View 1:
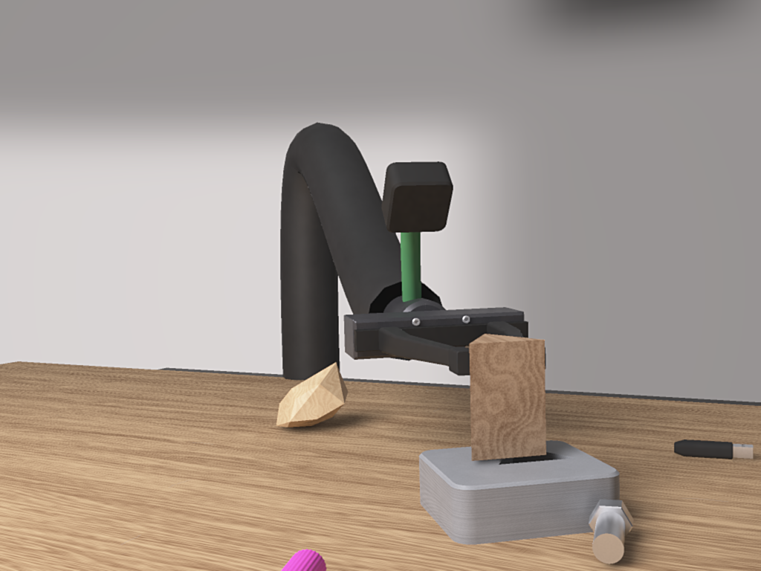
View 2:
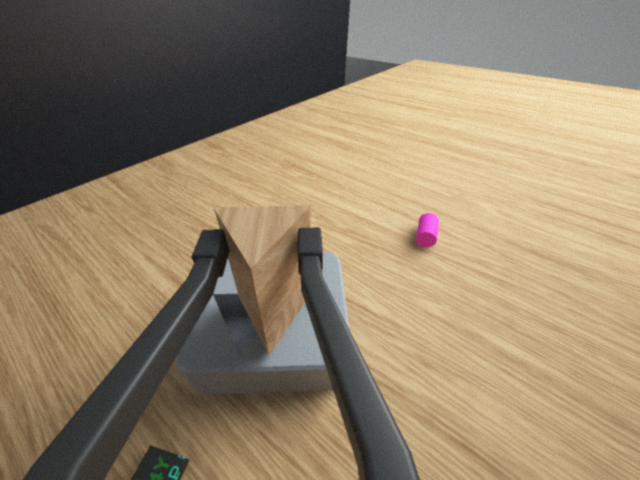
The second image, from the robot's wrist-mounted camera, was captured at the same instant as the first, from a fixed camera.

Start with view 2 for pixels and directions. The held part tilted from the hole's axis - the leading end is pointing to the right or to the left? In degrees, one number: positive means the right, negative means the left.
0
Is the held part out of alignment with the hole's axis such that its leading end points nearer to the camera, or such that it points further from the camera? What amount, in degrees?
nearer, 1 deg
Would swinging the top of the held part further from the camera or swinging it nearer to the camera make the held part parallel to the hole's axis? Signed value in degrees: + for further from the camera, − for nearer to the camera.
-1
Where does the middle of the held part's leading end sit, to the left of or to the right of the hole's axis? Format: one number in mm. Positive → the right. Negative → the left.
13.3
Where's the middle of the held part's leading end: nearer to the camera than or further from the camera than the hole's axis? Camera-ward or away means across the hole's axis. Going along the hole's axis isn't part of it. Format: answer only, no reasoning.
nearer
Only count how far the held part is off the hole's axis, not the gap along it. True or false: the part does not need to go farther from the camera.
False
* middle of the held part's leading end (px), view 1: (501,452)
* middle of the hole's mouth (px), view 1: (529,455)
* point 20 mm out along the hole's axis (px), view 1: (528,418)
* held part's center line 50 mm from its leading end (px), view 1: (499,359)
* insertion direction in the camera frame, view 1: [0.03, 1.00, 0.05]
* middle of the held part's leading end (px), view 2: (273,312)
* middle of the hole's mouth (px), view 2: (247,311)
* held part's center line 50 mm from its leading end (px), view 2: (262,244)
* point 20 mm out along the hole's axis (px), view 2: (240,289)
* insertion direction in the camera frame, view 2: [0.00, 0.74, 0.67]
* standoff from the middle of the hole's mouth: 2.5 mm
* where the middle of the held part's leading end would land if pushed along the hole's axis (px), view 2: (273,315)
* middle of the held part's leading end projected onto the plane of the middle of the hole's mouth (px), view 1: (501,456)
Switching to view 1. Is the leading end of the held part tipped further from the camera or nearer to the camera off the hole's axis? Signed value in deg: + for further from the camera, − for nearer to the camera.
1
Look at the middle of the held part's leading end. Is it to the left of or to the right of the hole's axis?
left
